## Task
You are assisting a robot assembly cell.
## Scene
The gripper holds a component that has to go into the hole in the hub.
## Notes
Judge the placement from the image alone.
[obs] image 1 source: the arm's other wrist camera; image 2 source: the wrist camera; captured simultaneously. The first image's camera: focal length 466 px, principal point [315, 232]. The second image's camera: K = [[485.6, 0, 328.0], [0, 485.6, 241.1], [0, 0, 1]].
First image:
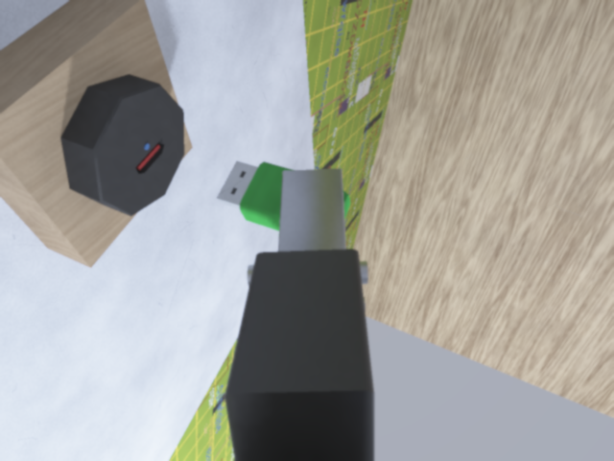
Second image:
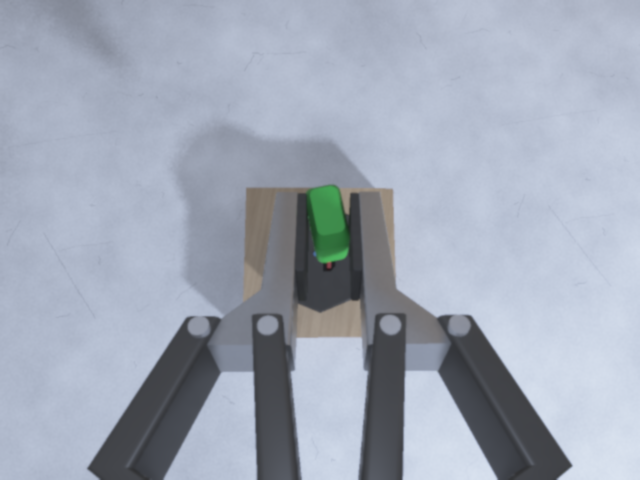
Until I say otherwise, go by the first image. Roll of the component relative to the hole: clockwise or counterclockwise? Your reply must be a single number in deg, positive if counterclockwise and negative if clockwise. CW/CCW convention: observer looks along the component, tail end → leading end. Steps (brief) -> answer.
Across its leading end, its midline runs from [218, 201] to [238, 164]
Matched to the hole, that would run from [217, 199] to [239, 167]
So it's rolled about 11° counterclockwise
Final answer: +11

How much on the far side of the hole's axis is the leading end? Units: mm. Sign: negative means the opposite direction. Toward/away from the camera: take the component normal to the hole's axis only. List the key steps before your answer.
Leading end at [228, 182], hole at [151, 157]
Gap along the axis ≈ 30.0 mm
Pushed straight in, it lands at [149, 154]
Its miss has a component of 2.9 px closer to the camera
Scale that way ≈ 1.91 px/mm
Offset = 2.9 / 1.91 = 1.5 mm
Final answer: -1.5

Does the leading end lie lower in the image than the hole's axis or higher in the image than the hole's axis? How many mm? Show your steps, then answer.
Leading end at [228, 182], hole at [151, 157]
Gap along the axis ≈ 30.0 mm
Pushed straight in, it lands at [149, 154]
Its miss has a component of 2.8 px up in the image
Scale that way ≈ 3.05 px/mm
Offset = 2.8 / 3.05 = 0.9 mm
Final answer: 0.9 mm higher
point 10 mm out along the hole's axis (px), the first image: [176, 167]
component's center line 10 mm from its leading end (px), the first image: [256, 191]
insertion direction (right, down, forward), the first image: [-0.91, -0.34, 0.25]
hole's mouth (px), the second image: [329, 253]
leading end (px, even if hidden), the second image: [327, 240]
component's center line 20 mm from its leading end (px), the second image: [327, 226]
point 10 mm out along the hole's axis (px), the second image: [330, 249]
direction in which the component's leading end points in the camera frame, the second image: [0.00, 0.21, 0.98]
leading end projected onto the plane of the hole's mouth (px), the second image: [324, 254]

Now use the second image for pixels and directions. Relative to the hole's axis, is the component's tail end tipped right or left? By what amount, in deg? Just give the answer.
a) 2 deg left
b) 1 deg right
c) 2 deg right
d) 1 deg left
a

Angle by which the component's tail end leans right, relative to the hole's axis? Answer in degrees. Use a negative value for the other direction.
-2
